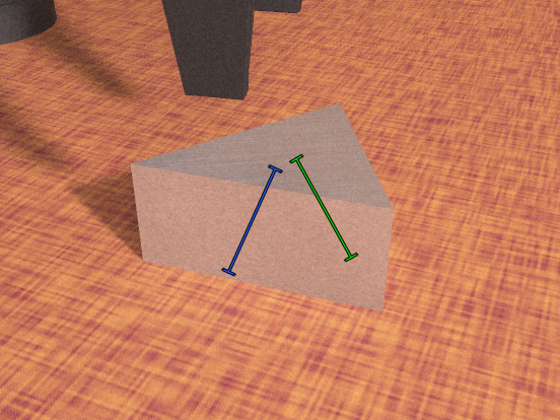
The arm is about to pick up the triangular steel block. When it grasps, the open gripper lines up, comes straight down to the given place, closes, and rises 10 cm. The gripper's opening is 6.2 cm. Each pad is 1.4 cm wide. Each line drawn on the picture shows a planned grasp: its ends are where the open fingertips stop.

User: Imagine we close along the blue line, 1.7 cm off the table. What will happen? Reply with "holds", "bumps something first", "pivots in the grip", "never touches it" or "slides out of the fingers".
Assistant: bumps something first
